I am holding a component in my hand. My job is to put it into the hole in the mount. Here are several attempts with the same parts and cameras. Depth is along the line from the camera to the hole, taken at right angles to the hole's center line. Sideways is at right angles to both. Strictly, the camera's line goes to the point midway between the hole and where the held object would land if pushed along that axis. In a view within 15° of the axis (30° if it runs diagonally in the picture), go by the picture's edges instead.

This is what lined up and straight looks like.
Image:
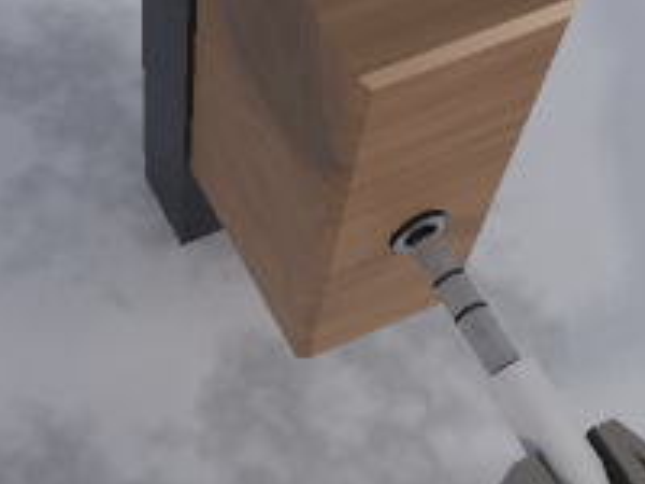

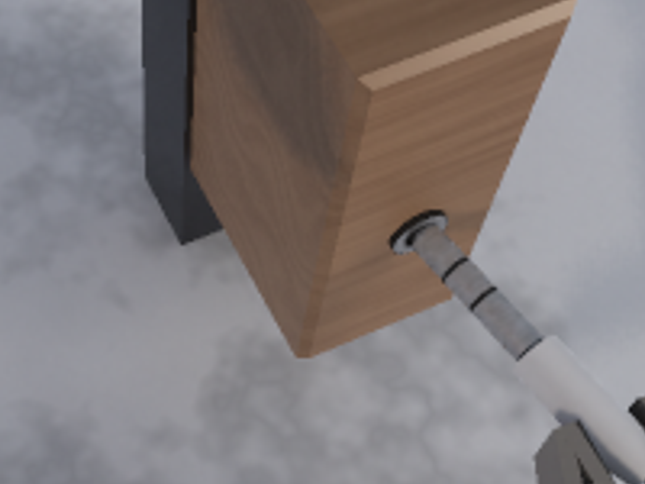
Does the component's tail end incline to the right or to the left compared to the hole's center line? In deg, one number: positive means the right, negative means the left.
+10
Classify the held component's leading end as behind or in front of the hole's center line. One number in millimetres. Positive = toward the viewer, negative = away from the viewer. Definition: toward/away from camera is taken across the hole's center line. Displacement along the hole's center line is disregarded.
+1.3
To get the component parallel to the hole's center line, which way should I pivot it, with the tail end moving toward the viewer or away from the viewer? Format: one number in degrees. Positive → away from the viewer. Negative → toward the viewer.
-5
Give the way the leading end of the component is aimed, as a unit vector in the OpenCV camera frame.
[-0.57, -0.71, 0.41]
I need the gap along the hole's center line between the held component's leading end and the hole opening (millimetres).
0.6 mm
